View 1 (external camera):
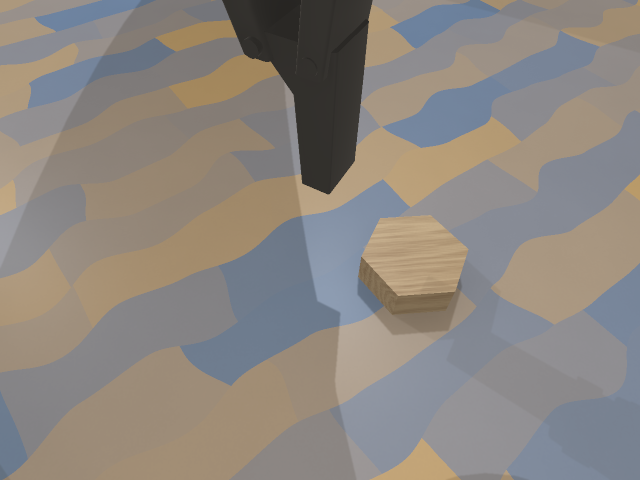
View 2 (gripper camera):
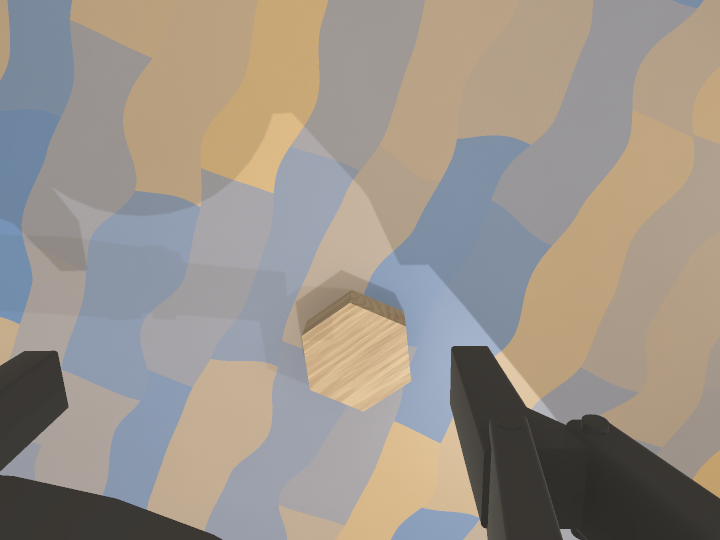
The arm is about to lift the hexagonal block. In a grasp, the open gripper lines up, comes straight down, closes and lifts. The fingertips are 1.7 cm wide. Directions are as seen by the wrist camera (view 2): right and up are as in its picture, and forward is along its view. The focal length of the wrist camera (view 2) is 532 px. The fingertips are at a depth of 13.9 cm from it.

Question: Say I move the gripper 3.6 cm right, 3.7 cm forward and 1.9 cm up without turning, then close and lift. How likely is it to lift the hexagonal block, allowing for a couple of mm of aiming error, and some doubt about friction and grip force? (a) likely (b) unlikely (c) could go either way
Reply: c

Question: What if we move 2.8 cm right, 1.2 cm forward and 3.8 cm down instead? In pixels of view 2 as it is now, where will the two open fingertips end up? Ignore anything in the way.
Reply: [183, 502] and [541, 502]
